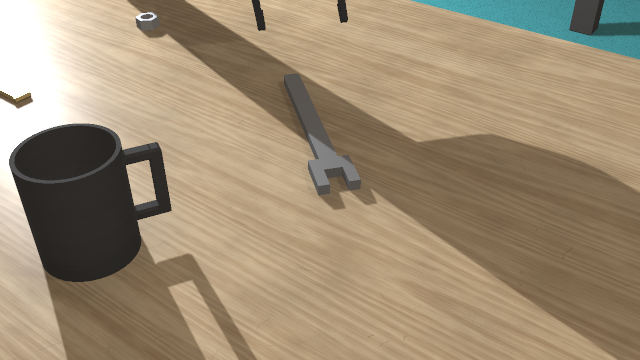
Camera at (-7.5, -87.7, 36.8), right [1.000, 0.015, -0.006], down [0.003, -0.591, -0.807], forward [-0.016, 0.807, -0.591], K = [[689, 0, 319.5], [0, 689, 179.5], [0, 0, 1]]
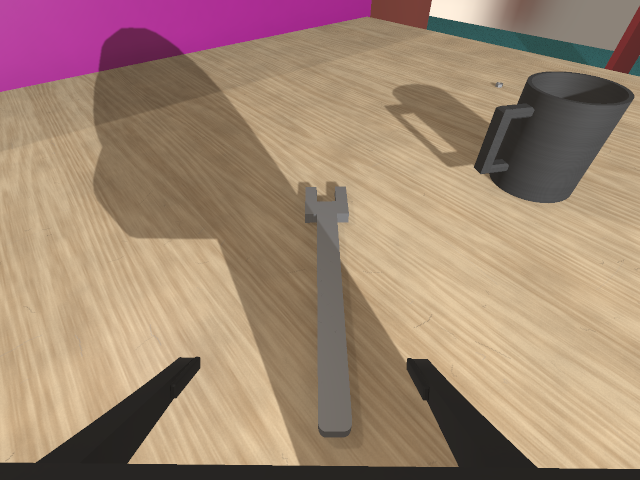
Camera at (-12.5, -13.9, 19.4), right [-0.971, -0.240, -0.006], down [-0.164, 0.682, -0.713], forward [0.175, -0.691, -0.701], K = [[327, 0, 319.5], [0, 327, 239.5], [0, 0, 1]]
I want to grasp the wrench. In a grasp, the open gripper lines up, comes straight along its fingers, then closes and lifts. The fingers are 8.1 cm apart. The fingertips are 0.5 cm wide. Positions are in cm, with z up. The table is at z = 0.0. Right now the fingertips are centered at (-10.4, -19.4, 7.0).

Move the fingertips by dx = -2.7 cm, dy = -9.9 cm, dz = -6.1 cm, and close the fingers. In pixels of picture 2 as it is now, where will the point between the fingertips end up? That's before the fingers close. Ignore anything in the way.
(381, 279)

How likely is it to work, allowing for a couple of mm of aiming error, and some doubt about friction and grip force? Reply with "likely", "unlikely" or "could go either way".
unlikely
